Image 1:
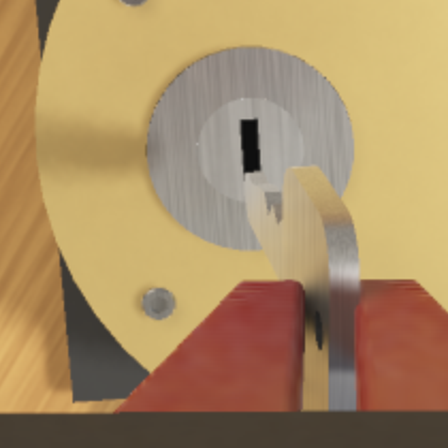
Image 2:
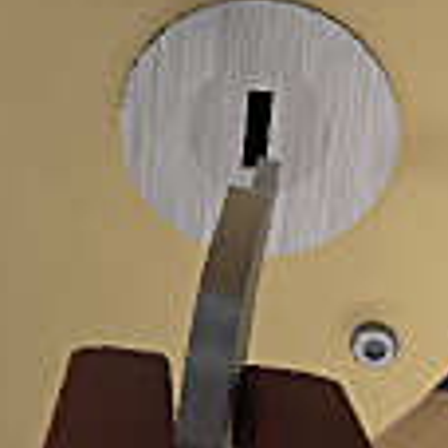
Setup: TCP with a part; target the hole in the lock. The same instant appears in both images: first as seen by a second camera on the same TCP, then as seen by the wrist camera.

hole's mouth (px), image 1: (250, 150)
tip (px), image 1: (252, 182)
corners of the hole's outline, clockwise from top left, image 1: (239, 119), (257, 118), (261, 180), (243, 181)
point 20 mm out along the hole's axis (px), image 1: (255, 185)
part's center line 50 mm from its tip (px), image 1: (338, 339)
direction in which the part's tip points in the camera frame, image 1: [-0.19, -0.30, 0.93]
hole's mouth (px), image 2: (257, 129)
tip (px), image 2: (266, 188)
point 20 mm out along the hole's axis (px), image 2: (264, 228)
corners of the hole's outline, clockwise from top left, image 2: (248, 89), (273, 91), (265, 170), (241, 167)
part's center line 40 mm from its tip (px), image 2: (214, 392)
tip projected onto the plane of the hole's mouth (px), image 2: (261, 120)
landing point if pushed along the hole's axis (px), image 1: (248, 157)
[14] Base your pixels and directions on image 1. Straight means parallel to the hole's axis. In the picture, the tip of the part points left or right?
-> left
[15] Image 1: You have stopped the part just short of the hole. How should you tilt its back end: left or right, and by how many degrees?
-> Left, 8°
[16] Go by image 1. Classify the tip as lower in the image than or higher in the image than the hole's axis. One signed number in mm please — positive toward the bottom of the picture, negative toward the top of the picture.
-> 1
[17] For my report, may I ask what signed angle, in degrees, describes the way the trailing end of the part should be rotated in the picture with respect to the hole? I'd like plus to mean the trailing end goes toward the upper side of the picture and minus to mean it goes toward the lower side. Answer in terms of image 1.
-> +5°
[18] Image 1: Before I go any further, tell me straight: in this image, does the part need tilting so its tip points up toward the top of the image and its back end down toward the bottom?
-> No
